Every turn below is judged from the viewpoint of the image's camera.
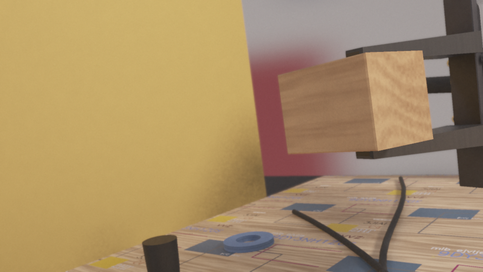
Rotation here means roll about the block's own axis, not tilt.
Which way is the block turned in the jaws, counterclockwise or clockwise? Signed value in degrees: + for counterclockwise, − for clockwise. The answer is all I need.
2
